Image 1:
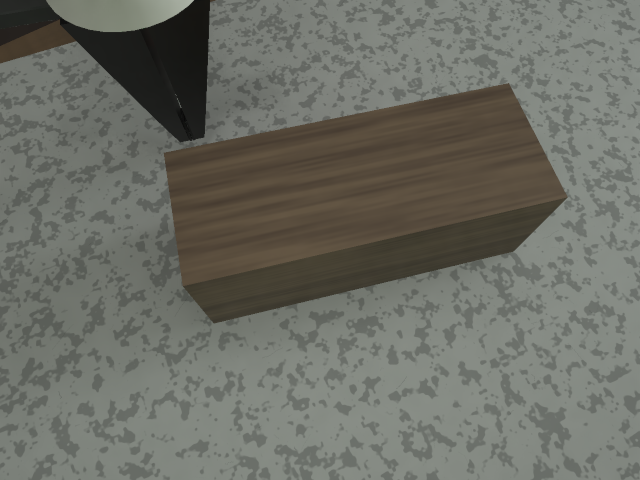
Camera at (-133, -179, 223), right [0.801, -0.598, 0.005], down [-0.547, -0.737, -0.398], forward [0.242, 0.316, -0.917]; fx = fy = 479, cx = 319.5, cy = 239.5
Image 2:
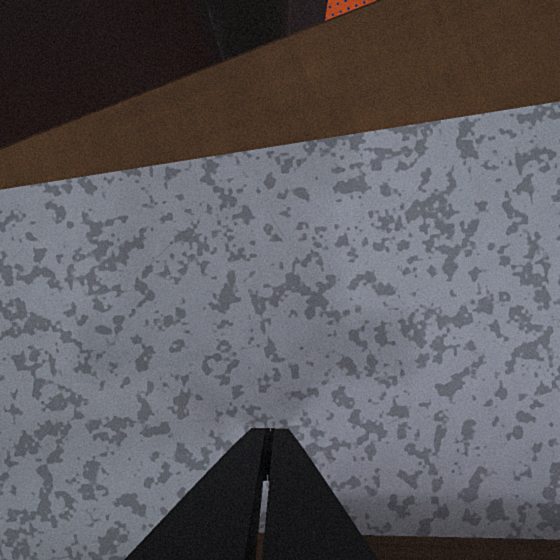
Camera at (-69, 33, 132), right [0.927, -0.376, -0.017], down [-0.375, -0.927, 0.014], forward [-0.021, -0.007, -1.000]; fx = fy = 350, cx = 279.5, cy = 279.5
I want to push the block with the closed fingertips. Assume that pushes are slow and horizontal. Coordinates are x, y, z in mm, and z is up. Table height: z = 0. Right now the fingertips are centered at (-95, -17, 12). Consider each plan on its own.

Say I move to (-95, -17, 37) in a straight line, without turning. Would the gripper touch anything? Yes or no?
No

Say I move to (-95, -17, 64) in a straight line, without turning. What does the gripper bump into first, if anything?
Nothing

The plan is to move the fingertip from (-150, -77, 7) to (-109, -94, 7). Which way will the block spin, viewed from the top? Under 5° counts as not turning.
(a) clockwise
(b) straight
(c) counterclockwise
b

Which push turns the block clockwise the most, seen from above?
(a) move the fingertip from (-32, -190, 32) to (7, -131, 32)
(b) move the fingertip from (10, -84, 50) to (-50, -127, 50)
(b)

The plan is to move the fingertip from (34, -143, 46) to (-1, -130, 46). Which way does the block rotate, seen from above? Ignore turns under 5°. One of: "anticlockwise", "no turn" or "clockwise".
no turn

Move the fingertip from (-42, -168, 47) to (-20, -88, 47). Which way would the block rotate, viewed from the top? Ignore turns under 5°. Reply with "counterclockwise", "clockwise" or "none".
counterclockwise

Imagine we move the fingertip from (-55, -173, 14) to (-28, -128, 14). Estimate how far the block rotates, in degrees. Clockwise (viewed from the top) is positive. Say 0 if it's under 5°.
-21

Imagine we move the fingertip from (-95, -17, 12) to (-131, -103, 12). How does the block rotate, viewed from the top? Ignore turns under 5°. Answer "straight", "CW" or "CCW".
CCW

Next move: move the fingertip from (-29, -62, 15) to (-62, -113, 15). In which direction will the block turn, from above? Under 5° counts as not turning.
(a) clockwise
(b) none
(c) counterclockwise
b

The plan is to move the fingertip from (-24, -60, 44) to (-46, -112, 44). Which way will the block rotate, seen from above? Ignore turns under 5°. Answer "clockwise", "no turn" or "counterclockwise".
clockwise
